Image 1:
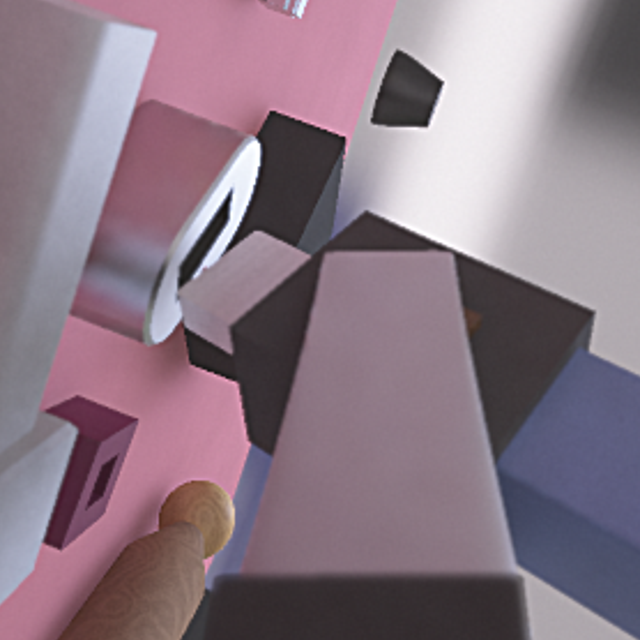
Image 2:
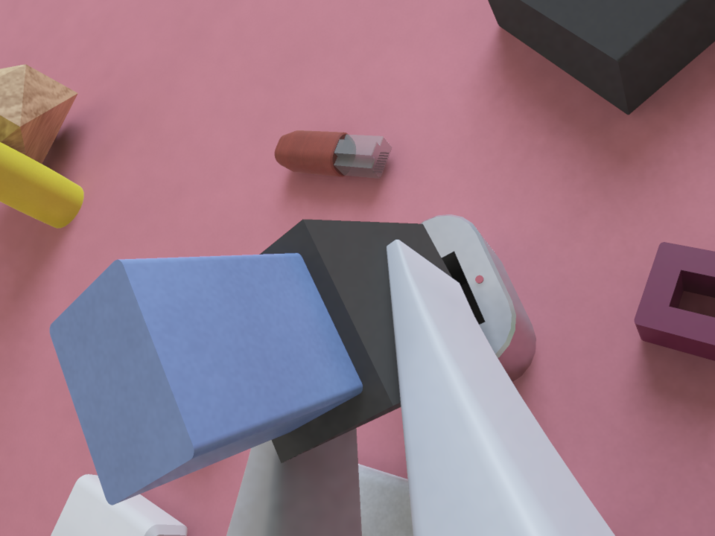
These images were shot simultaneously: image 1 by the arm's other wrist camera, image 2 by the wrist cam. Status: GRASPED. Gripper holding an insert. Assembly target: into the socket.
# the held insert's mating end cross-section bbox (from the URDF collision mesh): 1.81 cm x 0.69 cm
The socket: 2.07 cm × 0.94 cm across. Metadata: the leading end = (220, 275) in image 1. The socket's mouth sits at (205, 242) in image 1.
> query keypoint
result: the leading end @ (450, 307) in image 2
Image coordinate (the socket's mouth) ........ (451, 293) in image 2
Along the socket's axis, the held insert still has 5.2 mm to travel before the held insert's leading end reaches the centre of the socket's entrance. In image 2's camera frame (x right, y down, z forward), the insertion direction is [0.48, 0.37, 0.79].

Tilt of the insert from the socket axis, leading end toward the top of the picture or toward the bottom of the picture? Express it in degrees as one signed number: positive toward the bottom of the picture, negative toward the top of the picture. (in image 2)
-23
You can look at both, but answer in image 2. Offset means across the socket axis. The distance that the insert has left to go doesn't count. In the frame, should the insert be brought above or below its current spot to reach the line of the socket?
Above
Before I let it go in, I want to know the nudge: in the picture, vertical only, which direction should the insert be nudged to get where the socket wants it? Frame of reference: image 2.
Up
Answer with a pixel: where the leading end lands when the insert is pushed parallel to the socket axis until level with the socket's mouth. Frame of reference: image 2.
(458, 314)
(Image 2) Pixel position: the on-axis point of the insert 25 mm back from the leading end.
(396, 320)
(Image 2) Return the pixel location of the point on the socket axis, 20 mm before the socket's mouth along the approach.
(419, 262)
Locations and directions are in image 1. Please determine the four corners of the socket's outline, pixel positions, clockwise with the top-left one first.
(234, 183), (229, 221), (175, 304), (178, 266)
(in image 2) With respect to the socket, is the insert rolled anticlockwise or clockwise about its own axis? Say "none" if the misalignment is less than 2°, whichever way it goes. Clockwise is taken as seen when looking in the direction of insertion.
none
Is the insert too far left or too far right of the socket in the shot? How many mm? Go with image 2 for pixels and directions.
Right, 1 mm
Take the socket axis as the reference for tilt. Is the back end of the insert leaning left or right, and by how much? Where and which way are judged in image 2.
Left, 8°
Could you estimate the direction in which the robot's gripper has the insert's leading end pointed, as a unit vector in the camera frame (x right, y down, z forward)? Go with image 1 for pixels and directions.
[-0.82, -0.34, 0.47]
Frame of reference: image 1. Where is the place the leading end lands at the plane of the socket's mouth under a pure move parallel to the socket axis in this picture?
(190, 264)
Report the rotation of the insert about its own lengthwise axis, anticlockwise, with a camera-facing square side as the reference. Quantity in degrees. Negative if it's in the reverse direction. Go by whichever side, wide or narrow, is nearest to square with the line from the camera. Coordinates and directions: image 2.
16
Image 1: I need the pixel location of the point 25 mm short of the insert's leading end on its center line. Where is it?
(343, 341)
